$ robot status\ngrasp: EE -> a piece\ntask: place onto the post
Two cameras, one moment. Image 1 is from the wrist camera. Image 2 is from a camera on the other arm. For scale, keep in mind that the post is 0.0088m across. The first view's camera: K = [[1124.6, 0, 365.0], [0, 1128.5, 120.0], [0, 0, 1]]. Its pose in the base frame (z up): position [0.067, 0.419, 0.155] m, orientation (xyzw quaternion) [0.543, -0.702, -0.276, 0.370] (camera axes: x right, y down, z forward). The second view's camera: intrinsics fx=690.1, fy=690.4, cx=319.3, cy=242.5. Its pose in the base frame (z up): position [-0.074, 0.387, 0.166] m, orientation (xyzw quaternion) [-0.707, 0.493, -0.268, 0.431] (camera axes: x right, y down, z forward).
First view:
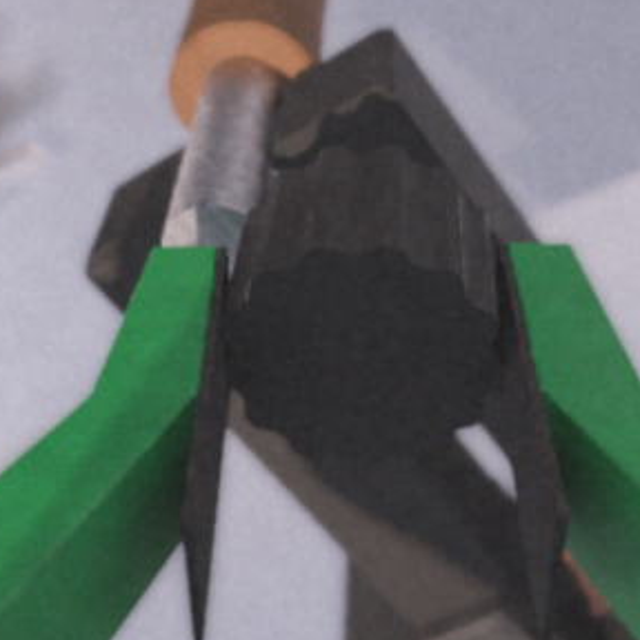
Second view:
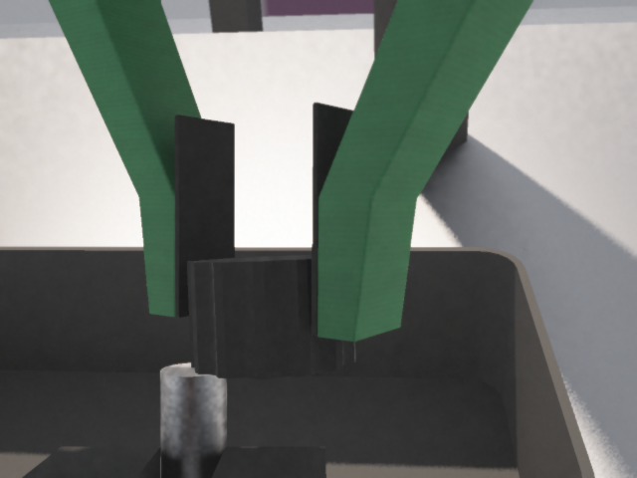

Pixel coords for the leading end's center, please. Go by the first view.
(367, 252)

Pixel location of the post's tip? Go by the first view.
(214, 249)

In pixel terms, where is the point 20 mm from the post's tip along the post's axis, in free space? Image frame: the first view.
(182, 423)

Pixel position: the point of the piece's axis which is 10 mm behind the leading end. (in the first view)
(362, 333)

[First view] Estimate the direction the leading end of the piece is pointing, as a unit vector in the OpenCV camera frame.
[0.04, -0.49, 0.87]

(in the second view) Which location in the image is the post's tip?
(193, 369)

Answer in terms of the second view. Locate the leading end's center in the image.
(274, 362)

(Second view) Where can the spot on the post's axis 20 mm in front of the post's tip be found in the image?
(192, 220)

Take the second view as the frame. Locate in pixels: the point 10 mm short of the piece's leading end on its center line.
(271, 282)

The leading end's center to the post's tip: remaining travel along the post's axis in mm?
2.2 mm

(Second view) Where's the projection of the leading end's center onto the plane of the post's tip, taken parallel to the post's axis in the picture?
(274, 379)

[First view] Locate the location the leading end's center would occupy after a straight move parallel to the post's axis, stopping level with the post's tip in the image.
(367, 237)

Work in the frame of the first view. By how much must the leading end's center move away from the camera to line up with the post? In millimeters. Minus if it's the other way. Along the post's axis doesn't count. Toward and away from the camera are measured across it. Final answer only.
2.4

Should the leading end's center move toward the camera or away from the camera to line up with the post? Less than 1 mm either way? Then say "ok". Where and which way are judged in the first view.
away

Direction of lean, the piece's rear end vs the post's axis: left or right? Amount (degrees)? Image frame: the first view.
3° left

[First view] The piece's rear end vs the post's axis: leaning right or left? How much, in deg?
3° left
